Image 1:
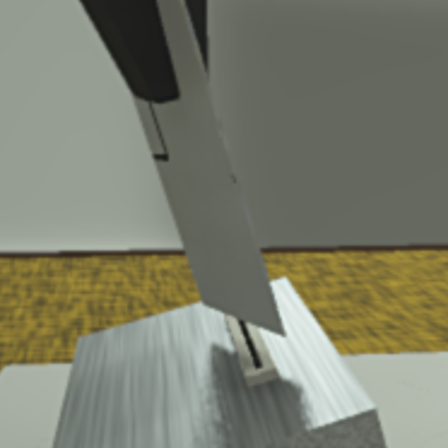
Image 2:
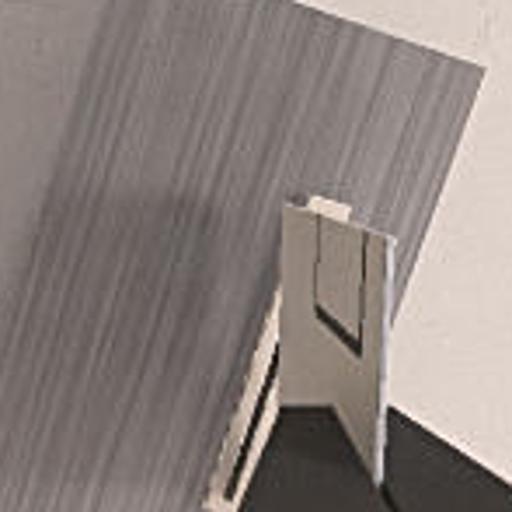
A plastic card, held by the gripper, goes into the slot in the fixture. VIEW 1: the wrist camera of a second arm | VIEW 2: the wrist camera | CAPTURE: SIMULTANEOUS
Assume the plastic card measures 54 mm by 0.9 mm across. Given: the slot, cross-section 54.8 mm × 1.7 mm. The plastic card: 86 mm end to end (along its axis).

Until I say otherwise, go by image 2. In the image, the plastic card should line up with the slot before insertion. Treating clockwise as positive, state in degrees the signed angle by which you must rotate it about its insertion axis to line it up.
+17°

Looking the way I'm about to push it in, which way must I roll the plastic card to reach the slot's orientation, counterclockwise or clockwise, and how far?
Clockwise, 17°.

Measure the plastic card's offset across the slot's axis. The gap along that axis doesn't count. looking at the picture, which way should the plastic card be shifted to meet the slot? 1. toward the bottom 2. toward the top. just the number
1
